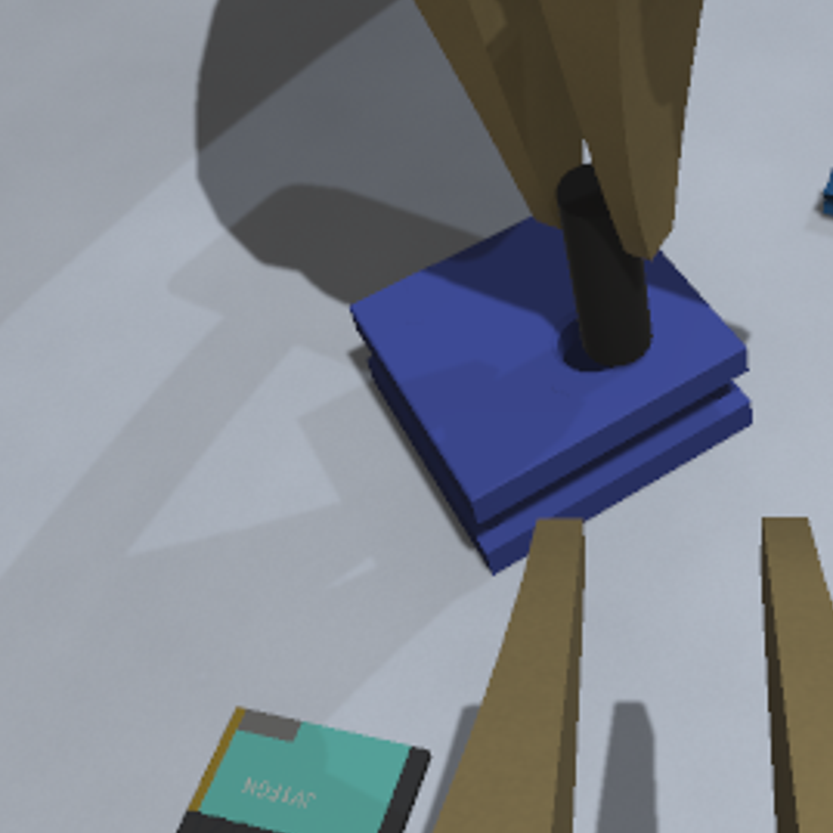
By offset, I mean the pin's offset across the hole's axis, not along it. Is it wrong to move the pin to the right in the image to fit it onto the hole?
Yes
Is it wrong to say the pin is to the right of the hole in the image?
No
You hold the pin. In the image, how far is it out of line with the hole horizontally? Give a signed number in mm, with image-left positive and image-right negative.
-3.9 mm
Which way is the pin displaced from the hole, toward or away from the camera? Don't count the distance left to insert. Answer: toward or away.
toward
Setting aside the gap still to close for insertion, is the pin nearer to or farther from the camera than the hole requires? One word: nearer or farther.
nearer
